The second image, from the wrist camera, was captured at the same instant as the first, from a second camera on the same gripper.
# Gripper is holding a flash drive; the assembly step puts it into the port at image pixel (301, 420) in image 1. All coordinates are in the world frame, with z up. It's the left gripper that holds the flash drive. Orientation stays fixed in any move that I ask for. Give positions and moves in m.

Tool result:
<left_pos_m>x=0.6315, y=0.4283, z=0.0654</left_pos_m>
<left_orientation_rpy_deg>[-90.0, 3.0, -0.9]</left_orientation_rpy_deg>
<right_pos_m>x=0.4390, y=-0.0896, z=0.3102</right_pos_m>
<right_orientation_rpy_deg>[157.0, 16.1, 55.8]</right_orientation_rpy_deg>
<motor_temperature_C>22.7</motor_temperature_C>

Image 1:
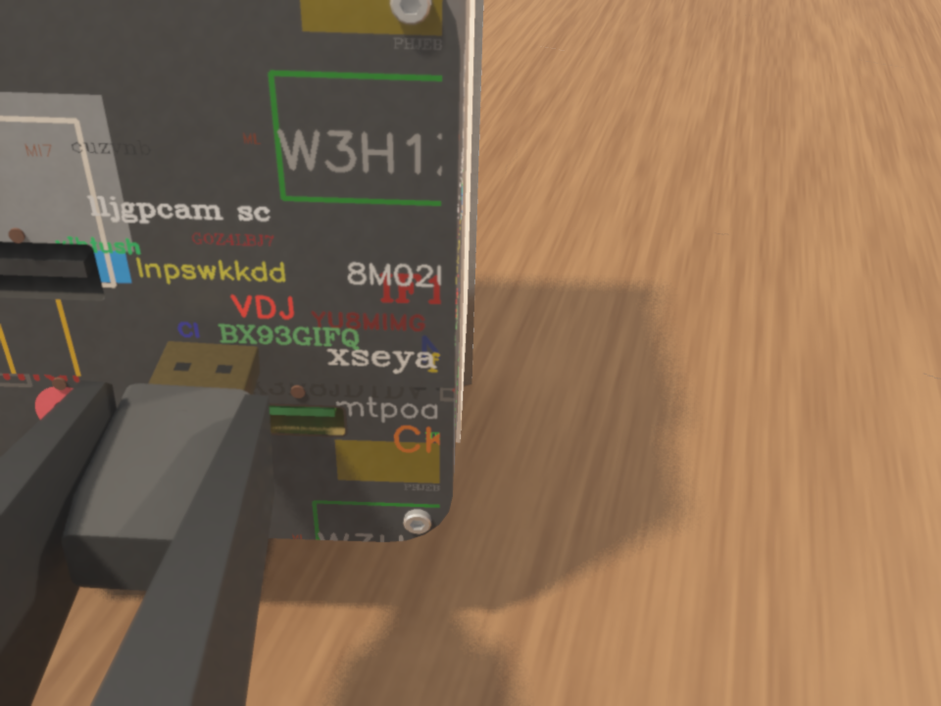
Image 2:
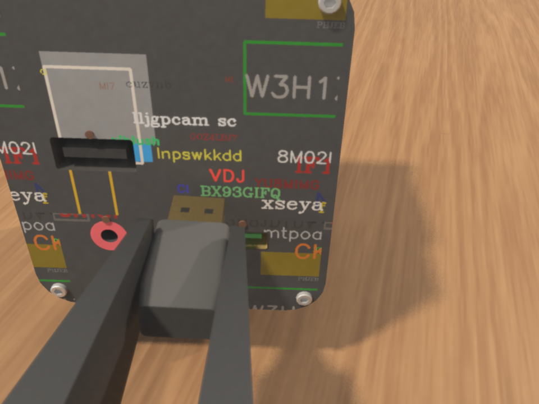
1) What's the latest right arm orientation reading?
[157.0, 16.1, 55.8]
